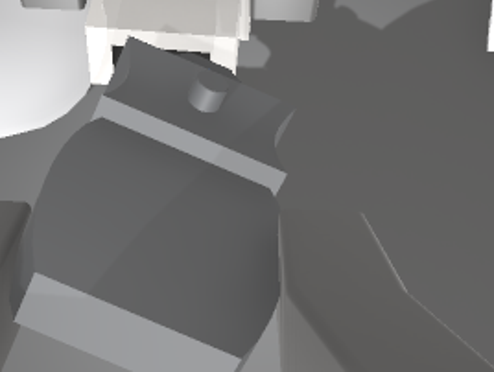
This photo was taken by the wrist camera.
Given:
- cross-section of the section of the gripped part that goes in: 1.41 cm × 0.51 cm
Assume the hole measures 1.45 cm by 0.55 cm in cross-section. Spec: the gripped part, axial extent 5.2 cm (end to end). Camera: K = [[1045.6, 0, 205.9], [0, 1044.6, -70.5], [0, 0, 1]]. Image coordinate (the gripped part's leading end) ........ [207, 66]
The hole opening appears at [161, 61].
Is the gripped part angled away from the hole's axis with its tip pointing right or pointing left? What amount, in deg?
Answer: 6 degrees right
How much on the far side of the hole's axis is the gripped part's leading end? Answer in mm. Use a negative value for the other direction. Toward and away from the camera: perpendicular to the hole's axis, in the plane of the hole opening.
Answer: -3.3
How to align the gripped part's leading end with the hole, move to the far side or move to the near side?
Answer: far side
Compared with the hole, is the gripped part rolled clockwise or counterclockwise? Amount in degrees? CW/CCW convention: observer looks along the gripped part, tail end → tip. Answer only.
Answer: 19 degrees clockwise
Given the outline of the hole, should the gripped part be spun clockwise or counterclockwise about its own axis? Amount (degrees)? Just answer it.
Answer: 19 degrees counterclockwise
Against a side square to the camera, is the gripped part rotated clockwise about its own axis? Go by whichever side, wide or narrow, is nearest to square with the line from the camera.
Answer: yes
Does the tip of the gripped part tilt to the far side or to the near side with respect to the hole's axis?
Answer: far side
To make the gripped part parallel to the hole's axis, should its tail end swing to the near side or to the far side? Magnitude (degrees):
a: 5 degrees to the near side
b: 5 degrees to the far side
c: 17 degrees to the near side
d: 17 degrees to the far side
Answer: d
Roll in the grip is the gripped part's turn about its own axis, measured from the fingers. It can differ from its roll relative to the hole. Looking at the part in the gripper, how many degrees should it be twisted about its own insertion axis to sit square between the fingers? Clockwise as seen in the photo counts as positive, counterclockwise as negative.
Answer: -21°
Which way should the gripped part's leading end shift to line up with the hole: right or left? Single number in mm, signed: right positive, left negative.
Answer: -6.8
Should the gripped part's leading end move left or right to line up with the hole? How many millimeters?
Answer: 6.8 mm left
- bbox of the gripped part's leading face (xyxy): [185, 52, 230, 80]
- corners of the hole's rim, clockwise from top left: [111, 45], [210, 52], [209, 77], [113, 69]
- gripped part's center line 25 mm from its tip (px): [175, 173]
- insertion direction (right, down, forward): [0.10, -0.66, 0.74]
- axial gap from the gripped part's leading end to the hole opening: 2.5 mm
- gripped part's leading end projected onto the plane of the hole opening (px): [209, 53]
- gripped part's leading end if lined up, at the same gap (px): [158, 74]
